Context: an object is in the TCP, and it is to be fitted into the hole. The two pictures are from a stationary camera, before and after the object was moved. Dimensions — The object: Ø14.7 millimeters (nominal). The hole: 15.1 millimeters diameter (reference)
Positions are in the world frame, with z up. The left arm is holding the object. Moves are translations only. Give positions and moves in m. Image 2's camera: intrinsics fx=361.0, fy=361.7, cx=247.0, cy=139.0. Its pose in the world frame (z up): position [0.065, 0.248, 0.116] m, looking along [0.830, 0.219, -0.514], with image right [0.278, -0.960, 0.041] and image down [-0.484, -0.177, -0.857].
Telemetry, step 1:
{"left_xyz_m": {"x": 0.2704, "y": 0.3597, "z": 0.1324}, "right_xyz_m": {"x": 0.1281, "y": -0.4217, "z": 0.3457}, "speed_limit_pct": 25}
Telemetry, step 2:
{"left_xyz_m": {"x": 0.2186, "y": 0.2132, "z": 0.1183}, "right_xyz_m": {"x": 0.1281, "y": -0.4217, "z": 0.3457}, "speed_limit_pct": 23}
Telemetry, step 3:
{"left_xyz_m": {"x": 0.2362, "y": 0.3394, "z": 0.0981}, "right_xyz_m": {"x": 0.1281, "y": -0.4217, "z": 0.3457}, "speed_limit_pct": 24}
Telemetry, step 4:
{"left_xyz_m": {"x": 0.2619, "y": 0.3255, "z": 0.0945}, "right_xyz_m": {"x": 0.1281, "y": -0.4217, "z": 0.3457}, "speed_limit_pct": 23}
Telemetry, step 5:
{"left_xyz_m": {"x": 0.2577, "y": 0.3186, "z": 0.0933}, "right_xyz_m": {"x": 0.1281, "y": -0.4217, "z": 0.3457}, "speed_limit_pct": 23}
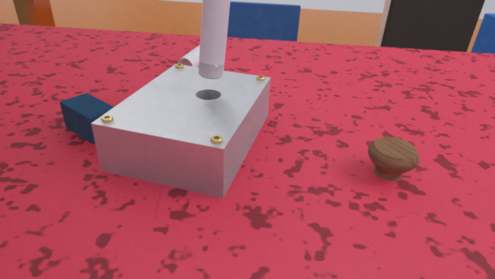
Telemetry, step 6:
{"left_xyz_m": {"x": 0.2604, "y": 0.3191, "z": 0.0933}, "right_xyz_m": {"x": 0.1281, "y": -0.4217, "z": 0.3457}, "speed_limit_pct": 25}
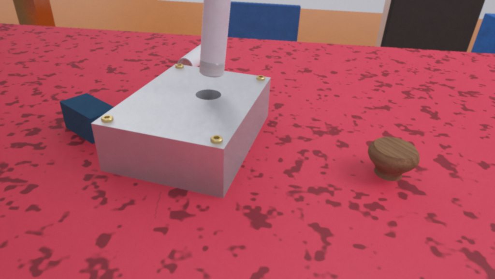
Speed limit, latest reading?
25%
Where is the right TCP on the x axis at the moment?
0.1281 m
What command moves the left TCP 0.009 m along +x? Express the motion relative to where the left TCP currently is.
{"x": 0.0090, "y": 0.0000, "z": 0.0000}
